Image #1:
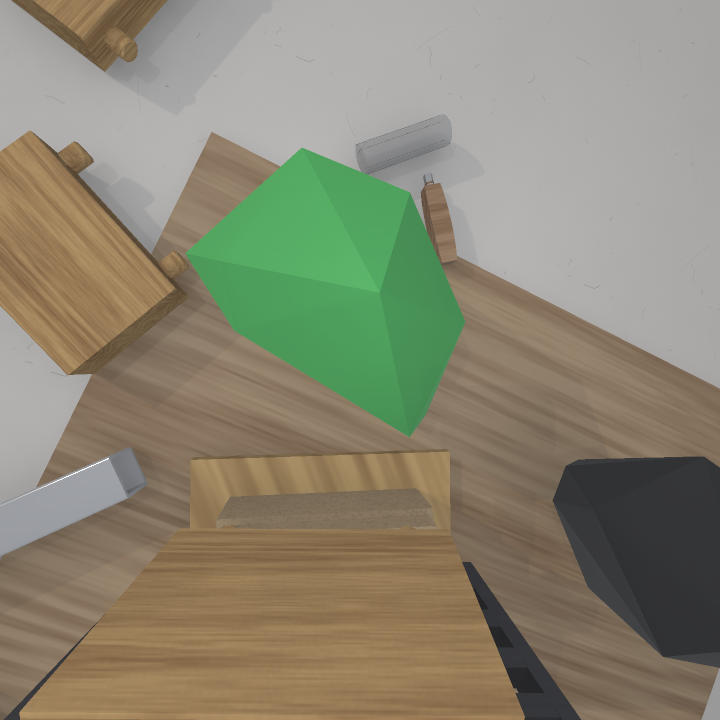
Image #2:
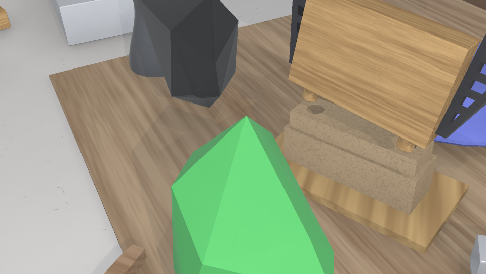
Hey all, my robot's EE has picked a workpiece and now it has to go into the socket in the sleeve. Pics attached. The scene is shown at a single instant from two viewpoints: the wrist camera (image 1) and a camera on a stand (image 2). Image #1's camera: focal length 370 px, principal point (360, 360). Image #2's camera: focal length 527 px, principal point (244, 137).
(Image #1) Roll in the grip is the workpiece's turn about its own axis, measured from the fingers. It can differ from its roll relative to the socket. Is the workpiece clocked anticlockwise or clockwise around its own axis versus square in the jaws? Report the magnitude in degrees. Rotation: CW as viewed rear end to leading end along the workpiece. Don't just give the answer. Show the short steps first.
Across its leading end, its midline runs from (217, 536) to (419, 537)
Square in the fingers, that would run from (217, 537) to (419, 536)
So it's rolled about 1° clockwise
Final answer: clockwise, 1°
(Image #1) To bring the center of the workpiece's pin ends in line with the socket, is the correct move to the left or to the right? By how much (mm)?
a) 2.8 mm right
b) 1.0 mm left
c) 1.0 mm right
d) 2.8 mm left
a
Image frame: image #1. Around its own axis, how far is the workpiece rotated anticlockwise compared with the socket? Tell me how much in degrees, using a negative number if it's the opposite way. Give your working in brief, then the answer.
Across its leading end, its midline runs from (217, 536) to (419, 537)
Matched to the socket, that would run from (217, 536) to (419, 538)
So it's rolled about 0°
Final answer: 0
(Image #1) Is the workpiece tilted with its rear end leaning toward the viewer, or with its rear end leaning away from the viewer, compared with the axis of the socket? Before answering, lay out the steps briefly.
Leading end at (318, 537)
30 mm back along its center line: (299, 631)
If it were straight, that would be at (321, 611)
The difference has a component of 18.1 px away from the viewer
At about 5.34 px/mm, that's 18.1 / 5.34 = 3.4 mm
Its rear end leans asin(3.4 / 30) = 7° that way, so its leading end points toward the viewer
Final answer: away
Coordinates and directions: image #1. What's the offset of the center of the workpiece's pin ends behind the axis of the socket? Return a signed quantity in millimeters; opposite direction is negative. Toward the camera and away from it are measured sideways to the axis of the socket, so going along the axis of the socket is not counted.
-12.6
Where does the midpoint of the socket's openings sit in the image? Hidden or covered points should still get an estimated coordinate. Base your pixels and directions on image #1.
(330, 562)
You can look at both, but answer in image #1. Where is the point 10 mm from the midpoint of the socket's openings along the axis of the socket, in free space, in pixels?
(332, 582)
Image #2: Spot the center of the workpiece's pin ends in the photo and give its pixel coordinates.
(354, 121)
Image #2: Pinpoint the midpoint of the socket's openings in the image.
(358, 125)
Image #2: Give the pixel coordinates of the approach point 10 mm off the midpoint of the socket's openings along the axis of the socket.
(360, 106)
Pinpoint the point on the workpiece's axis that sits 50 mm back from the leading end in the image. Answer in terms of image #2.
(390, 13)
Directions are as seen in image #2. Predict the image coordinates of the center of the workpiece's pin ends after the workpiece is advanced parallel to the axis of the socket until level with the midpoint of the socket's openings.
(352, 140)
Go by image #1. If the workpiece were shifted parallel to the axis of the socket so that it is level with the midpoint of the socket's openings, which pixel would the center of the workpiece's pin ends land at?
(317, 521)
